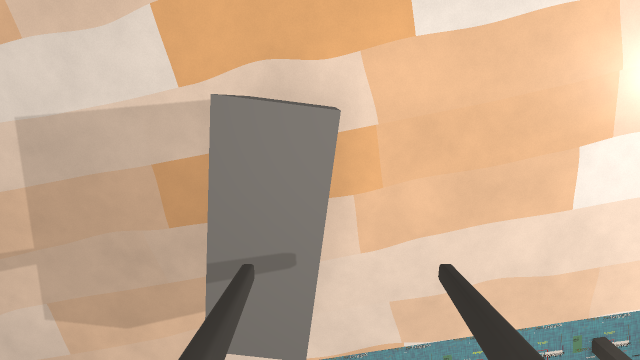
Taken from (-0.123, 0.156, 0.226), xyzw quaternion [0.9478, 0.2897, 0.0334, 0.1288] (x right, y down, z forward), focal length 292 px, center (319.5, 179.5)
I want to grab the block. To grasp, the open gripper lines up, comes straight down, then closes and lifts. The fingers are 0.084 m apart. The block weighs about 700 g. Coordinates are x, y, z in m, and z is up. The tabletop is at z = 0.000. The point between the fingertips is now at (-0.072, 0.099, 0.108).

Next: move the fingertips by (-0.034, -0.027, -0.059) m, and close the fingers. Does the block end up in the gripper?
Yes

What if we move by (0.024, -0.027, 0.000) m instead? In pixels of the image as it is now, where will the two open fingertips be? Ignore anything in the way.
(268, 334) and (440, 335)

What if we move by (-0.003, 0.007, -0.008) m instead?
(260, 247) and (437, 247)

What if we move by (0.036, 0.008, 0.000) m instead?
(328, 296) and (509, 296)

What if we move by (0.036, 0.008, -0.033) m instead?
(327, 259) and (473, 259)

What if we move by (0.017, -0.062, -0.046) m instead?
(244, 313) and (371, 313)
